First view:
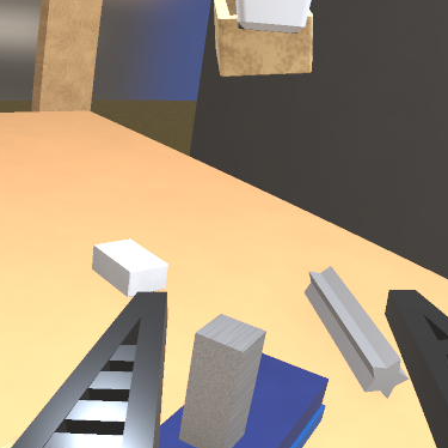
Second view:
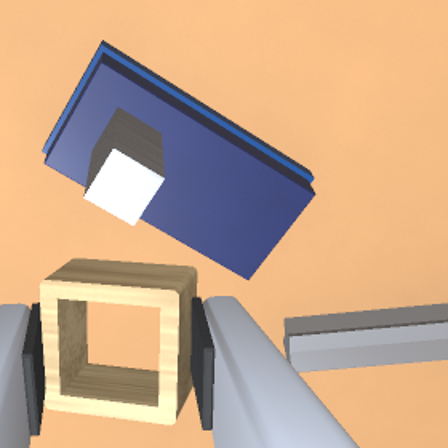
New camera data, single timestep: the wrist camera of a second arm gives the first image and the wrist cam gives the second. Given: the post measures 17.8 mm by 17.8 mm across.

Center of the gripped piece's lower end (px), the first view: (261, 59)
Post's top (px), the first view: (231, 331)
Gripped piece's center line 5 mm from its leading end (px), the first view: (261, 43)
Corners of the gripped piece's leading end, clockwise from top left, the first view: (215, 47), (296, 44), (312, 73), (220, 77)
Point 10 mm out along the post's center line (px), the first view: (236, 305)
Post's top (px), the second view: (123, 188)
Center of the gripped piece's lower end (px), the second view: (132, 324)
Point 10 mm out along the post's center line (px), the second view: (123, 200)
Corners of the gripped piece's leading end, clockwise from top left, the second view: (70, 257), (198, 266), (193, 390), (73, 376)
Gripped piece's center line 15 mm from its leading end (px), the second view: (110, 350)
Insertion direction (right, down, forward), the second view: [0.04, -0.53, 0.85]
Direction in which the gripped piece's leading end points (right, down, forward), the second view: [0.29, -0.34, 0.89]
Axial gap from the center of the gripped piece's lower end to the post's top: 0.0885 m
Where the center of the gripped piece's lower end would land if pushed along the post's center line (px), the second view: (135, 173)
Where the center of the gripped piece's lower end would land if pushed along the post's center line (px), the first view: (217, 325)

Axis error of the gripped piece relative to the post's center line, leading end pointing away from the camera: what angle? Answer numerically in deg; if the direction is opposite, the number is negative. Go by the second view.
+10

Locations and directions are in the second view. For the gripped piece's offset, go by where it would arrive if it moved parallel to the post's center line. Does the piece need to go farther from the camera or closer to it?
Farther from the camera, by 4.6 mm.

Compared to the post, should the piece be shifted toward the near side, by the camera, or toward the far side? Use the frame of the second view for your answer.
Toward the far side, 4.6 mm.

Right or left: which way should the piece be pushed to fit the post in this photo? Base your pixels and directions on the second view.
It should be pushed to the left.

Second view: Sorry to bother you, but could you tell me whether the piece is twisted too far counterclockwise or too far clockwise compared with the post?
Counterclockwise

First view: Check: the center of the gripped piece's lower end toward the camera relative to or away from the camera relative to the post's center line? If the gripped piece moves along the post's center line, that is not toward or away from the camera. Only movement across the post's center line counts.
Away

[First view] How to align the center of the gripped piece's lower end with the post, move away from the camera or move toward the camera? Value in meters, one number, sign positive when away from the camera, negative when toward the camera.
-0.0029
